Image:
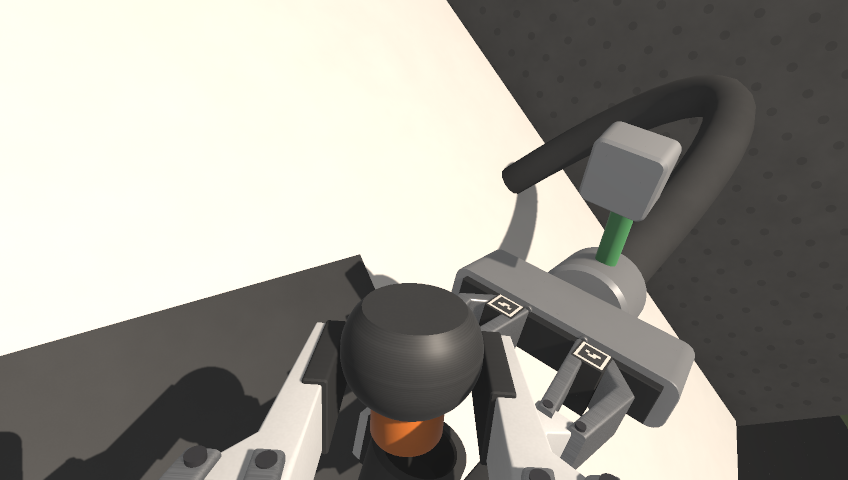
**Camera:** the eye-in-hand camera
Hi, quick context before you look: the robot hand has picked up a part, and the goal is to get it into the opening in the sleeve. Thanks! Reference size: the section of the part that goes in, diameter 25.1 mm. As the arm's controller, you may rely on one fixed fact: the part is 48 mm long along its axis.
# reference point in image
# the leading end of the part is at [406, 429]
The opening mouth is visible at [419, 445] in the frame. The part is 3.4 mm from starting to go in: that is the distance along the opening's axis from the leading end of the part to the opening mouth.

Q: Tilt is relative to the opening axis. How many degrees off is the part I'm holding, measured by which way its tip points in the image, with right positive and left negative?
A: 12°
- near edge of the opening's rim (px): [410, 473]
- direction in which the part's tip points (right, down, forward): [-0.07, 0.93, 0.35]
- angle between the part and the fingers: 90°
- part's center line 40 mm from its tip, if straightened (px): [439, 334]
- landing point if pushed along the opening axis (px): [403, 436]
